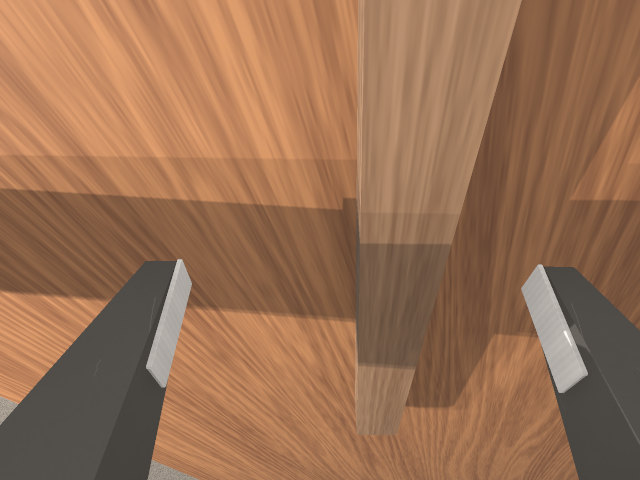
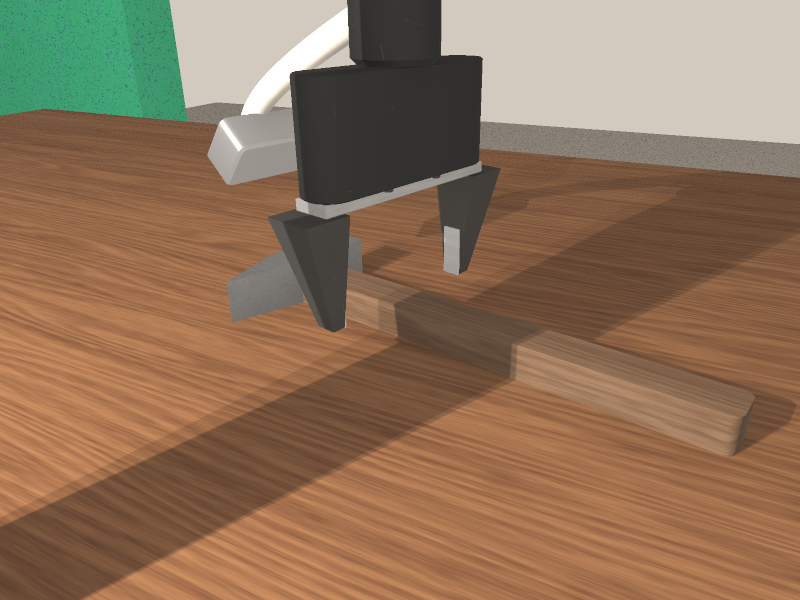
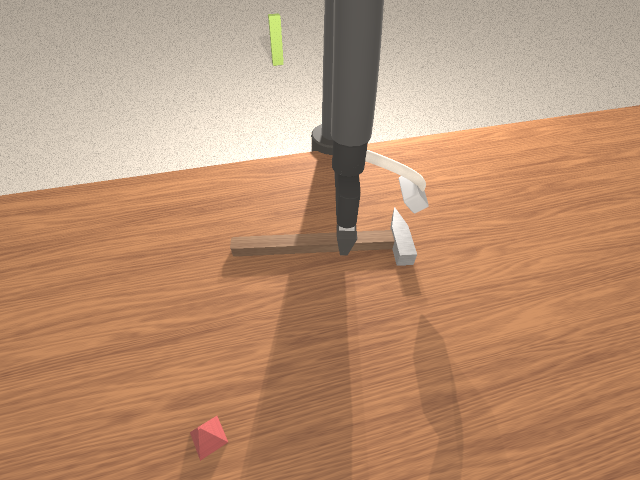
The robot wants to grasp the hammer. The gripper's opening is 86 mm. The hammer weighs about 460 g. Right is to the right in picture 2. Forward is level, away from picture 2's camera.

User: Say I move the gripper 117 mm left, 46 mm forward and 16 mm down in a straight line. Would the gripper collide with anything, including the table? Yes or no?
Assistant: Yes
